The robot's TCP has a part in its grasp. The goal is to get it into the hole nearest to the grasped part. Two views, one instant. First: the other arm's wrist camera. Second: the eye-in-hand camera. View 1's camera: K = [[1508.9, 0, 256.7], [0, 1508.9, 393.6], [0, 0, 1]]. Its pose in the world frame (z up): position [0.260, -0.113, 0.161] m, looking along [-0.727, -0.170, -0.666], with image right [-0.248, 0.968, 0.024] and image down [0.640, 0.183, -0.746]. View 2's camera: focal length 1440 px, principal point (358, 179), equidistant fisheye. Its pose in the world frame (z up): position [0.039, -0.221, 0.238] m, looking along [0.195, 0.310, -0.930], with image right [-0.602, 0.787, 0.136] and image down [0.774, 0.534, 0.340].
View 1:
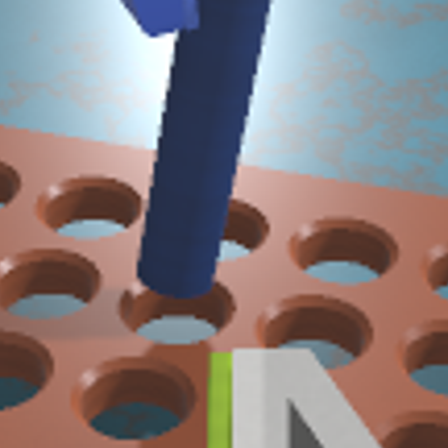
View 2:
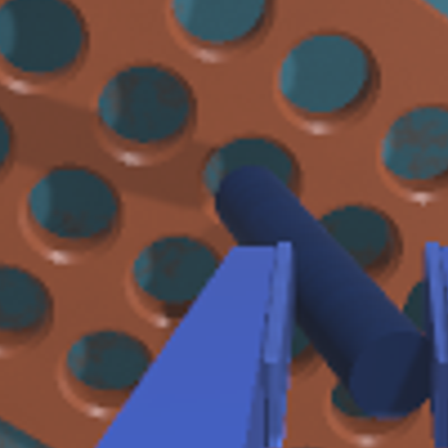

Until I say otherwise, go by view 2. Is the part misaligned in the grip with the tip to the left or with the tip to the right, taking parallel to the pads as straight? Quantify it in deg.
Left, 18.9 degrees
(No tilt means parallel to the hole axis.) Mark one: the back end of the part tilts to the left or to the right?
right
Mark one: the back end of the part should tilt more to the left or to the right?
left
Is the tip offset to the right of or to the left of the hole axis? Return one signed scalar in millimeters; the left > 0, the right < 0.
0.5
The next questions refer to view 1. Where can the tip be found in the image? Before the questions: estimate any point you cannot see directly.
(174, 276)
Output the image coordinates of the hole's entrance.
(176, 306)
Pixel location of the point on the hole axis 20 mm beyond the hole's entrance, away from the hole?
(175, 192)
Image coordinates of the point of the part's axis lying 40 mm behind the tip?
(224, 13)
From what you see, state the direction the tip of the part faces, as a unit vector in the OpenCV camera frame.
[-0.19, 0.80, 0.57]
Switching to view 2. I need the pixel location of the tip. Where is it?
(249, 199)
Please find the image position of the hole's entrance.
(249, 183)
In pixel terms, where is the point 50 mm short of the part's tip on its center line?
(352, 323)
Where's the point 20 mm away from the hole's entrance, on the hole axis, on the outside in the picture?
(258, 230)
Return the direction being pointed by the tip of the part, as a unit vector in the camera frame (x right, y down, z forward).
[-0.32, -0.30, 0.90]
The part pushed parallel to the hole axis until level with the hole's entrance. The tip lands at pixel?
(247, 186)
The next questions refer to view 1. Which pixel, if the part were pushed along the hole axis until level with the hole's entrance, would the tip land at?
(175, 308)
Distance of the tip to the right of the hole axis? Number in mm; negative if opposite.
-0.2
